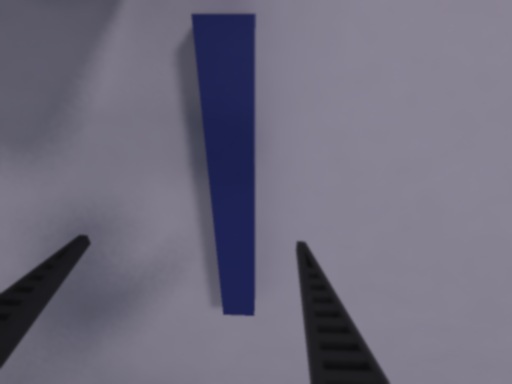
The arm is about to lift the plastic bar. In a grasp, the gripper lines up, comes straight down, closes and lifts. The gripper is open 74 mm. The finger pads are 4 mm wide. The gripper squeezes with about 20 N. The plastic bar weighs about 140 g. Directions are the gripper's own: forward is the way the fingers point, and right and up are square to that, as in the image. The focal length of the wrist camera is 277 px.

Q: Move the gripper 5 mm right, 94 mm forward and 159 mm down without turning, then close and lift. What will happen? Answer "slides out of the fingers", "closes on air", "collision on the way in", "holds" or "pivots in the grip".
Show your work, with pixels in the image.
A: Open fingertips: (201, 295) and (279, 298)
Their height above the table: 7 mm
Way in: clear.
The fingers overlap it by 15 mm from their tips.
Width at the pads: 28 mm
Once gripped, the pads press on it head-on.
Weight: about 140 g
Center of mass: (234, 205), 110 mm horizontally from the middle of where it's gripped
The pads can hold that.
Answer: holds
